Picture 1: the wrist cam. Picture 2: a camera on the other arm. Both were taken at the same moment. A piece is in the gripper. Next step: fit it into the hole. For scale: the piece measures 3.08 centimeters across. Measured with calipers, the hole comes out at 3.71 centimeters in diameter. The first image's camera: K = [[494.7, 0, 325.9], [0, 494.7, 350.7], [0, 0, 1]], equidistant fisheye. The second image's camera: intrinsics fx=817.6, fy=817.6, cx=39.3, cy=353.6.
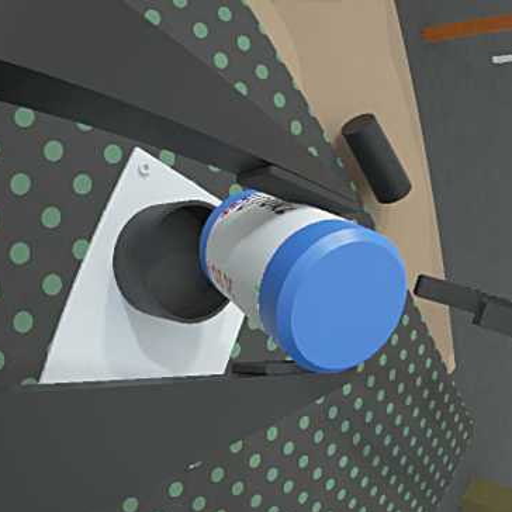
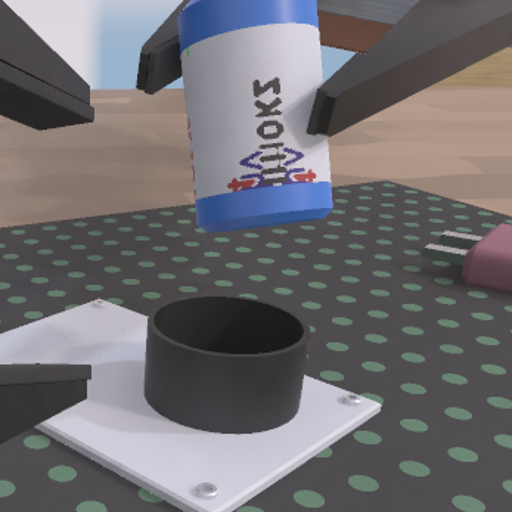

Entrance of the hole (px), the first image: (195, 262)
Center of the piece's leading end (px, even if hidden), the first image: (249, 242)
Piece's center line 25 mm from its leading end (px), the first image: (289, 267)
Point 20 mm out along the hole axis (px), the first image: (232, 264)
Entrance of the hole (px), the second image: (227, 323)
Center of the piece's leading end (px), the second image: (264, 225)
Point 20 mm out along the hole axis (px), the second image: (235, 247)
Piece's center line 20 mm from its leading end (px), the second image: (256, 139)
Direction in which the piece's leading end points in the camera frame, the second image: [0.11, 0.99, 0.10]
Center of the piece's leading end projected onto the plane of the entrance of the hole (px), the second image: (252, 328)
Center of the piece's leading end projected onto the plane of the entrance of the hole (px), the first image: (198, 242)
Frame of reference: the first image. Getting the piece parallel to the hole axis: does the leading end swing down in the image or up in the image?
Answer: Down
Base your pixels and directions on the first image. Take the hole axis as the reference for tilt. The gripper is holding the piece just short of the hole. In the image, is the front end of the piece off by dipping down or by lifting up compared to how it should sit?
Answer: up
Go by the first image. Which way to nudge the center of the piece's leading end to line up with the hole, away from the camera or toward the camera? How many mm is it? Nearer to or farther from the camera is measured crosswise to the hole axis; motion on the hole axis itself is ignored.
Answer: Toward, 0.8 mm
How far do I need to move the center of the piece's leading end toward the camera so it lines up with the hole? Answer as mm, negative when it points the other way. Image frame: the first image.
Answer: 0.8
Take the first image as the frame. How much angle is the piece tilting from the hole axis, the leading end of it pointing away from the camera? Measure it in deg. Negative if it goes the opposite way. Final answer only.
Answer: 15.3
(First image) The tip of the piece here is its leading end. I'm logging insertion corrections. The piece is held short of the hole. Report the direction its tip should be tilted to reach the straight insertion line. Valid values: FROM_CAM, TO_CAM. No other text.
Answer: TO_CAM
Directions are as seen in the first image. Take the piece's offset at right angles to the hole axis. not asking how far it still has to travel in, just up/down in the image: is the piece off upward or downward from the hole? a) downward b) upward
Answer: b
